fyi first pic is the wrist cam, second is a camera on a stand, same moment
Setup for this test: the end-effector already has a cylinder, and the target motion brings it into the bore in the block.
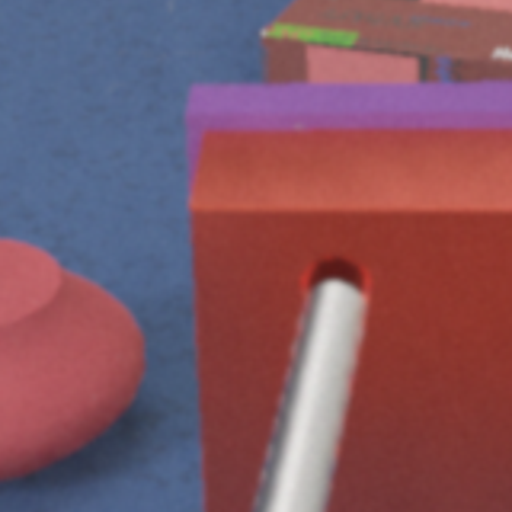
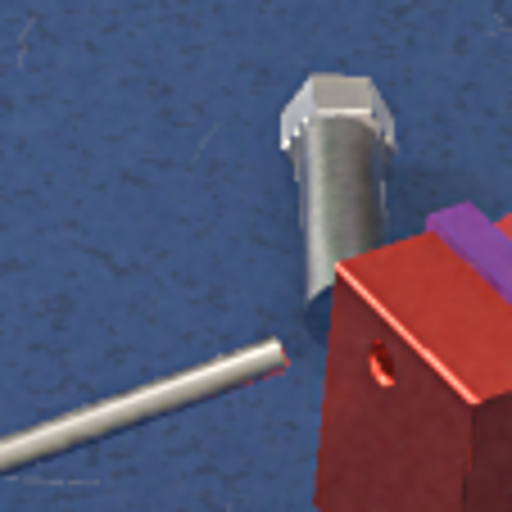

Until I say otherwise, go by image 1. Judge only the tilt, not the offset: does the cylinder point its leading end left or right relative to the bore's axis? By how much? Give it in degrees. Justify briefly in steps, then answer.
Leading end at [336, 303]
30 mm back along its center line: [292, 496]
If it were straight, that would be at [332, 461]
The difference has a component of 38.5 px left
At about 10.43 px/mm, that's 38.5 / 10.43 = 3.7 mm
Its rear end leans asin(3.7 / 30) = 7° that way, so its leading end points right
Answer: 7 degrees right

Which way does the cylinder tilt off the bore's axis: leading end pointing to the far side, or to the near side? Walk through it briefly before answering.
Leading end at [336, 303]
30 mm back along its center line: [292, 496]
If it were straight, that would be at [332, 461]
The difference has a component of 40.1 px to the far side
At about 8.45 px/mm, that's 40.1 / 8.45 = 4.7 mm
Its rear end leans asin(4.7 / 30) = 9° that way, so its leading end points to the near side
Answer: Near side

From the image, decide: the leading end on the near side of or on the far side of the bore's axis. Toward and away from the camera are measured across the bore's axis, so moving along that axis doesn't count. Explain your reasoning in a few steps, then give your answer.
Image 1: leading end at [336, 303], bore at [336, 286]
Image 2: leading end at [280, 353], bore at [381, 362]
Let g be the gap along the axis, d the offset away from image 1's camera, and s the offset to the right in image 1
s ≈ 0.1 mm
In image 1 it looks 1.9 mm out along the axis: 0.49 g + 0.87 d = 1.9
In image 2 it looks 16.8 mm out along the axis: 0.88 g + 0.35 d - 0.33 s = 16.8
Solving: g = 23.5 mm, d = -11.1 mm
Answer: Near side
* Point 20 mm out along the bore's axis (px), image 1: [333, 372]
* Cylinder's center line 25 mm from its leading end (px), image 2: [155, 400]
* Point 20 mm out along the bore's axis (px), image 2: [292, 394]
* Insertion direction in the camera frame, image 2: [0.85, -0.34, 0.40]
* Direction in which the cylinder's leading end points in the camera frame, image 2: [0.91, -0.37, 0.21]
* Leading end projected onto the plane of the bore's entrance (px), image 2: [388, 315]
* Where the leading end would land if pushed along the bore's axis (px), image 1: [339, 205]
